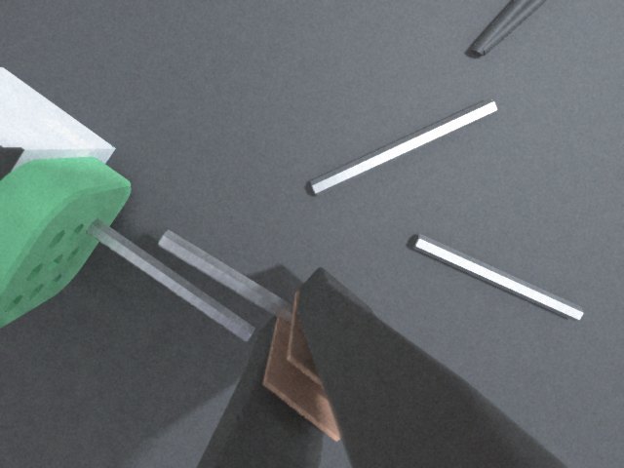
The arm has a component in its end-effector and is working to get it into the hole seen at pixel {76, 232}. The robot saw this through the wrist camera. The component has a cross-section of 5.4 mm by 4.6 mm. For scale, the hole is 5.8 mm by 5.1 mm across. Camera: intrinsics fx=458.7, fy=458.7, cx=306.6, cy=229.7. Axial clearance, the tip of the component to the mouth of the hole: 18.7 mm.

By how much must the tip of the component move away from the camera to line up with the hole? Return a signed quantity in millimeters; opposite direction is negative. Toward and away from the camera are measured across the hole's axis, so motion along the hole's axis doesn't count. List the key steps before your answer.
Leading end at [162, 237], hole at [76, 232]
Gap along the axis ≈ 18.7 mm
Pushed straight in, it lands at [103, 195]
Its miss has a component of 2.8 px toward the camera
Scale that way ≈ 1.06 px/mm
Offset = 2.8 / 1.06 = 2.6 mm
Answer: +2.6

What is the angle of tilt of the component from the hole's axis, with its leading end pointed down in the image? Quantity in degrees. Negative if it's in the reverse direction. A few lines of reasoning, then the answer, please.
Leading end at [162, 237]
30 mm back along its center line: [257, 294]
If it were straight, that would be at [253, 300]
The difference has a component of 7.3 px up in the image
At about 3.68 px/mm, that's 7.3 / 3.68 = 2.0 mm
Its rear end leans asin(2.0 / 30) = 4° that way, so its leading end points down in the image
Answer: +4

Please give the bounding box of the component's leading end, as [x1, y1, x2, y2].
[157, 229, 167, 244]

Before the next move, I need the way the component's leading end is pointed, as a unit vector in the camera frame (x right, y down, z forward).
[-0.84, -0.53, -0.10]

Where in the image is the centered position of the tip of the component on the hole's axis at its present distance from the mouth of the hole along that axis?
[135, 273]

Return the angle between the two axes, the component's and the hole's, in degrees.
4
